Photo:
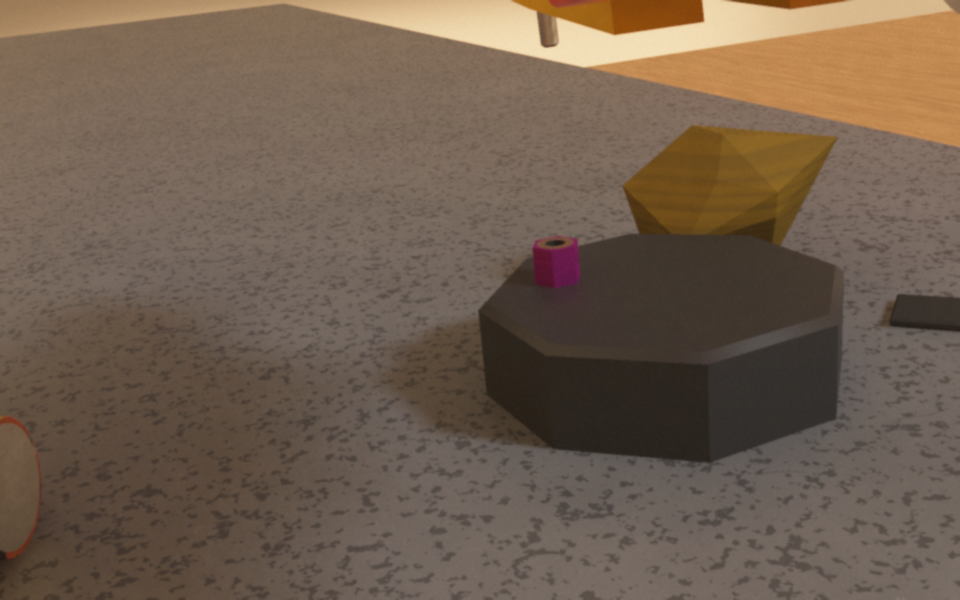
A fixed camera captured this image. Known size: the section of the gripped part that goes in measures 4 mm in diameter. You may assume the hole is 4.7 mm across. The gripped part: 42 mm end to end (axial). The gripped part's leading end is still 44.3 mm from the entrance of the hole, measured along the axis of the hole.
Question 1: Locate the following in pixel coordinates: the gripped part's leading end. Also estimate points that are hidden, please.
(550, 46)

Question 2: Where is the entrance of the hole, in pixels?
(555, 243)

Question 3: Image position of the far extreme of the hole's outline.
(555, 240)

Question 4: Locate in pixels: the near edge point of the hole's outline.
(555, 246)

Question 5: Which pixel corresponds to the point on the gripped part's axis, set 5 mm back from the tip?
(547, 22)

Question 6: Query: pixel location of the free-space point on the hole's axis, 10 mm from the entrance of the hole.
(552, 200)

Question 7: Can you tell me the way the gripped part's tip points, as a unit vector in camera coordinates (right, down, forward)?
[0.15, 0.92, 0.37]

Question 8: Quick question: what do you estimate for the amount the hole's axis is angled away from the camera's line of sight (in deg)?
73

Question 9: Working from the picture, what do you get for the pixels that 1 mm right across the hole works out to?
4.4

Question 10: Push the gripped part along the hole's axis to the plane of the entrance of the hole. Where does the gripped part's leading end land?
(564, 245)

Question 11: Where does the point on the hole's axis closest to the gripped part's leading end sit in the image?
(540, 46)

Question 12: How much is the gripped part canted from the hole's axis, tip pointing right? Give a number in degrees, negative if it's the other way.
3

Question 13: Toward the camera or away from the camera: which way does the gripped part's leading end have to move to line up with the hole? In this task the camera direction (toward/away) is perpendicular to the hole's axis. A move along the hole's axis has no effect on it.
away

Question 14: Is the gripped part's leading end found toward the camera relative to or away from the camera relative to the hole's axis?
toward
